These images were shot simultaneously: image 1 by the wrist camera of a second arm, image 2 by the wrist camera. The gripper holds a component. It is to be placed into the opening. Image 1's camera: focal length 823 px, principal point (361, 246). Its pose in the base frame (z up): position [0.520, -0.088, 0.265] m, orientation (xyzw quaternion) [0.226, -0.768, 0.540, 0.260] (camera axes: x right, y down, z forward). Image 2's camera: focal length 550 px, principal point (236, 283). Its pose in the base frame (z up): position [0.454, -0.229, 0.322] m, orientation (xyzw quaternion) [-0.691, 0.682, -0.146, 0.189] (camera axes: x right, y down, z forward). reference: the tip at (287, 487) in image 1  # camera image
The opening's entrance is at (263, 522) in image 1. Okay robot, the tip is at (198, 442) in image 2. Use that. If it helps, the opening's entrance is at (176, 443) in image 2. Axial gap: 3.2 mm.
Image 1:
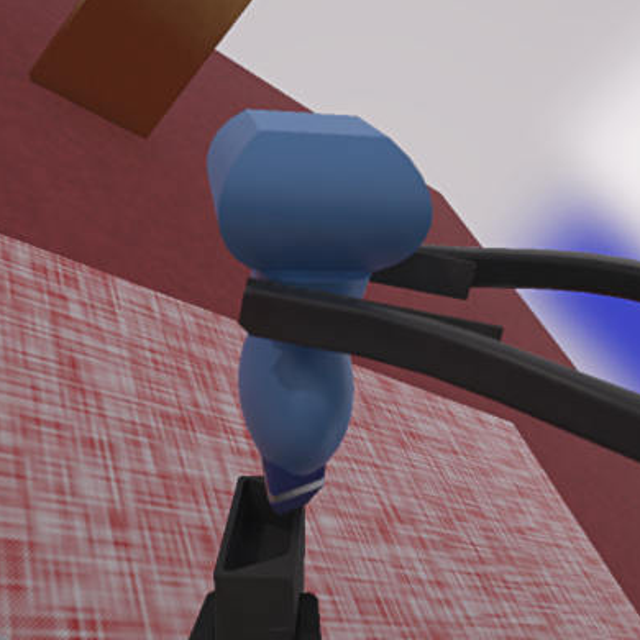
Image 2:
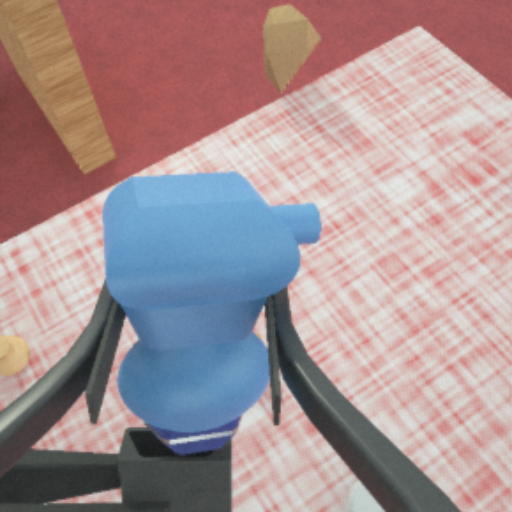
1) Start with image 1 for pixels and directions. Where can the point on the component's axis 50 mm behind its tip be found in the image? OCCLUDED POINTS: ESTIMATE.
(306, 212)

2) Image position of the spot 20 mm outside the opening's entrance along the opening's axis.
(263, 417)

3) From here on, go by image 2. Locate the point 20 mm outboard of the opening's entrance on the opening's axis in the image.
(172, 376)

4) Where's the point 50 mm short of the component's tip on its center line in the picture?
(193, 256)

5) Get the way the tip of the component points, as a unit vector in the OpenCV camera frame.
[-0.01, 0.89, 0.46]

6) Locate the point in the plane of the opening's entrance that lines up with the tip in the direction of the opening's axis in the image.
(198, 452)

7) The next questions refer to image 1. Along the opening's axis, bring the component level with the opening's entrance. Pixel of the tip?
(287, 502)

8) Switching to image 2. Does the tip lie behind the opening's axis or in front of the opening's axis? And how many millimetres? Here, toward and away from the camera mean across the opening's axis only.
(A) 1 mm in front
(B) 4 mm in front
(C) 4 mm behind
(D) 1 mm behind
B

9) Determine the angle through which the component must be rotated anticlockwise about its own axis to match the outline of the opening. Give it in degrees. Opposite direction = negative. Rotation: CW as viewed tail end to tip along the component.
-13

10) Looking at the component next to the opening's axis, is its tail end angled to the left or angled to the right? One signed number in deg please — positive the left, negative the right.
0

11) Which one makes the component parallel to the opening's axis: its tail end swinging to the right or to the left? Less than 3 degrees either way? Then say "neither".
neither

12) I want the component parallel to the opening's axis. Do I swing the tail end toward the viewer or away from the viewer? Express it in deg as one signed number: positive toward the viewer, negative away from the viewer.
-3

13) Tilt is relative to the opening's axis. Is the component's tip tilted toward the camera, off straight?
No.

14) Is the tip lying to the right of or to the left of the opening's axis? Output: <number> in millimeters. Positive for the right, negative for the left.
5
